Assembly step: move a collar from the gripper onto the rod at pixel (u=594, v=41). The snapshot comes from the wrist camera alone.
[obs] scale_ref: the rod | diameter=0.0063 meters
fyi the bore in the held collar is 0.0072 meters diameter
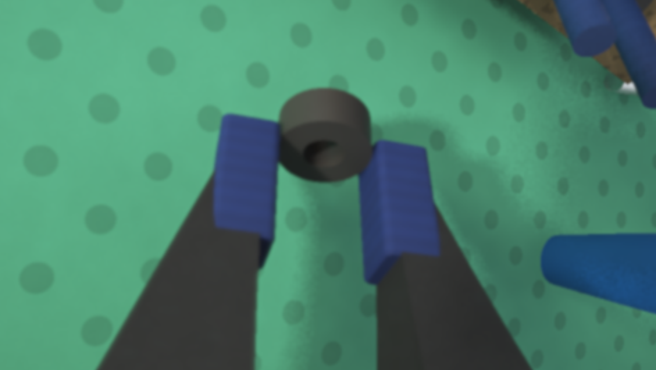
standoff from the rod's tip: 1.3 mm
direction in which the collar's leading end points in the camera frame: [0.03, -0.81, 0.59]
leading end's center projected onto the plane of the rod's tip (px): [324, 114]
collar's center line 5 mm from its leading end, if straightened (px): [324, 141]
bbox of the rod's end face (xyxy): [572, 24, 616, 57]

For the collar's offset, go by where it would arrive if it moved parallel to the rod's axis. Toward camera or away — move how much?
2.1 mm toward the camera.

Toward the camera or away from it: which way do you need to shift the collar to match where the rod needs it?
Toward
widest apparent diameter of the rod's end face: 47 px
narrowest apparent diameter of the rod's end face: 28 px
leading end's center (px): [324, 120]

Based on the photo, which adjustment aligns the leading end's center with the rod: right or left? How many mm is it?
right, 44.5 mm

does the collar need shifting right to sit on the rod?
yes
